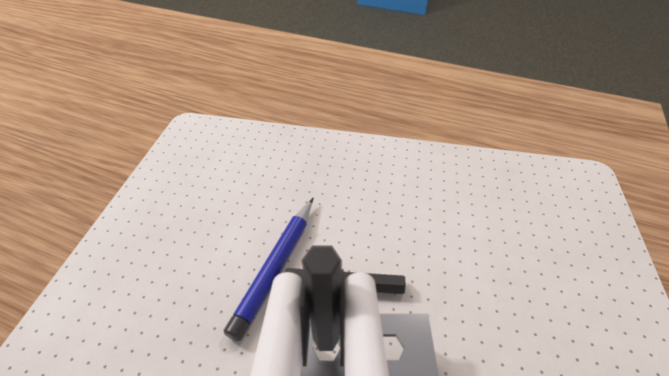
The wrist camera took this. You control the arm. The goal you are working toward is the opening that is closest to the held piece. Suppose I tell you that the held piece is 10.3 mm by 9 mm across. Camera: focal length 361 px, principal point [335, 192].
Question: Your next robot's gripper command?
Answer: It's lined up and straight, so guide it straight in.
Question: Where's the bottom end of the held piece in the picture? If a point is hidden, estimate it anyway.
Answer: [326, 339]
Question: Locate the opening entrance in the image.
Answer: [326, 347]
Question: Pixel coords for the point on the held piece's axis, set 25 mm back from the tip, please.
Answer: [324, 313]
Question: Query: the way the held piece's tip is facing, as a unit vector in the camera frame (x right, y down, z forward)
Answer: [0.00, 0.65, 0.76]
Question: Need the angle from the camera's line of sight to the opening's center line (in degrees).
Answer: 17
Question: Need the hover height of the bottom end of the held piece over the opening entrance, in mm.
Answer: 9.5
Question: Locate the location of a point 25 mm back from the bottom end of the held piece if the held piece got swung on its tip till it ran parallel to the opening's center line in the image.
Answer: [324, 313]
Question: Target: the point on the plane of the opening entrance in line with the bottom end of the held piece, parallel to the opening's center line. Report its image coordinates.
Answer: [326, 347]
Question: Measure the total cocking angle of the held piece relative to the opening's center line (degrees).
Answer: 0
